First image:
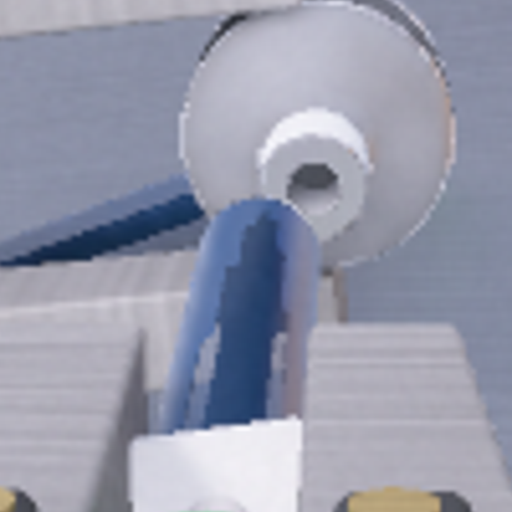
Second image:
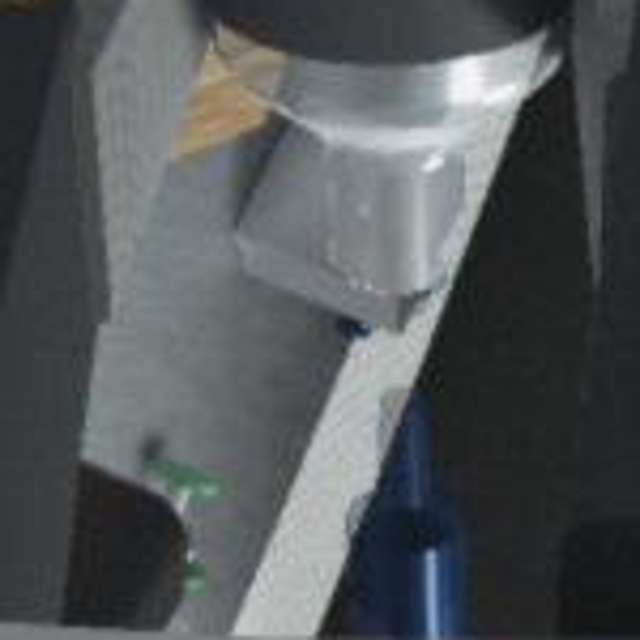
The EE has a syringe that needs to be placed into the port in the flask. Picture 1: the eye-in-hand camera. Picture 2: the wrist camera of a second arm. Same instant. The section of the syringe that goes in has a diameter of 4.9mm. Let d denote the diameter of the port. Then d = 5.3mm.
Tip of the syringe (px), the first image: [265, 218]
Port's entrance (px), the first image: [313, 189]
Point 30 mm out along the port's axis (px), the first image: [307, 271]
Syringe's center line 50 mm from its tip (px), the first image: [239, 389]
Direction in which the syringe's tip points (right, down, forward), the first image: [0.02, -0.27, 0.96]
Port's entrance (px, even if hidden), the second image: [394, 260]
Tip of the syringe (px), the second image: [401, 399]
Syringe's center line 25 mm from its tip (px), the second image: [406, 608]
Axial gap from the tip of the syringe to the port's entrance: 12 mm
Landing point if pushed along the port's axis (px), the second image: [398, 287]
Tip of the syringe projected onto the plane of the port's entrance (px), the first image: [270, 188]
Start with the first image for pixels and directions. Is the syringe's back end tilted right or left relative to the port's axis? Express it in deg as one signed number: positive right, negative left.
0
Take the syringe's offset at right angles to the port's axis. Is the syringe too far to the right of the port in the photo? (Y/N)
N
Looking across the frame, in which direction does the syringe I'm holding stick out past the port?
To the left.
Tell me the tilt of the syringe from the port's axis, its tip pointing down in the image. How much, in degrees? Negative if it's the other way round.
0
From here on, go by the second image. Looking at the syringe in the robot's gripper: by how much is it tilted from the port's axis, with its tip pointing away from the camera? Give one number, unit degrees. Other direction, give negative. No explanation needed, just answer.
0
